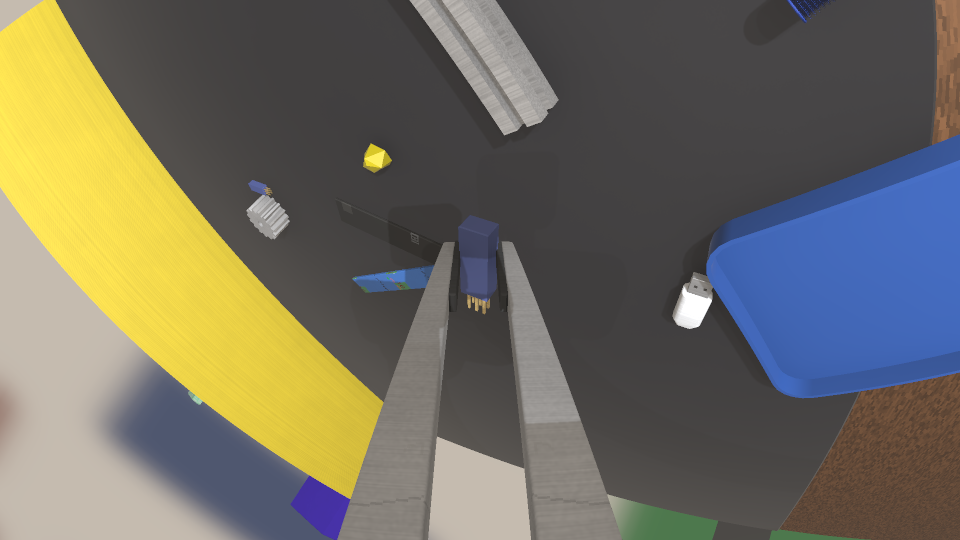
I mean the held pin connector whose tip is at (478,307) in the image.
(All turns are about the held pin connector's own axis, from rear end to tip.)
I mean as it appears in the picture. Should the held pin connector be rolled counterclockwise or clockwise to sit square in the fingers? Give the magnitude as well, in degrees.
28 degrees counterclockwise

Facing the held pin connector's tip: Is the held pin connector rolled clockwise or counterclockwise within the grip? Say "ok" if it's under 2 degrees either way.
Counterclockwise

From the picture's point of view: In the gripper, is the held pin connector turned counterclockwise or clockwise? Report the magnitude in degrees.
28 degrees clockwise
